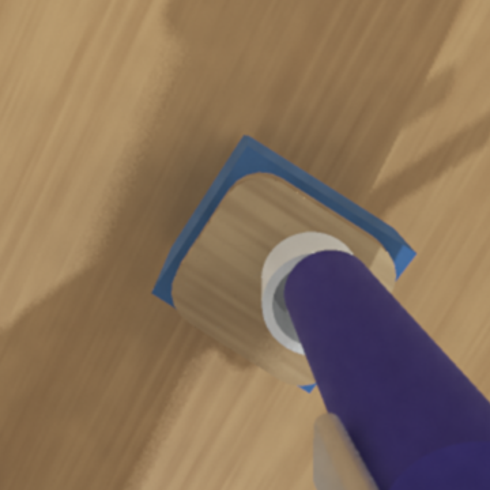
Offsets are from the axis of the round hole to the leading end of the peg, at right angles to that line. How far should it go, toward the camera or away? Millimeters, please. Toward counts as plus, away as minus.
-5 mm
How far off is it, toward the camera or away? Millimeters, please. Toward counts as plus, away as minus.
+5 mm
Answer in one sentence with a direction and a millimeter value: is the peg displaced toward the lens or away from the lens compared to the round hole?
It is displaced 5 mm toward the lens.
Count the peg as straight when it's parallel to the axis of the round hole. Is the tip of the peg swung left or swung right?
It's swung left.
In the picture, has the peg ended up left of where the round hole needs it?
No
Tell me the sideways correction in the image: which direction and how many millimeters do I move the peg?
Left, 4 mm
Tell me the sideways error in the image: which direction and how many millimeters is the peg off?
Right, 4 mm
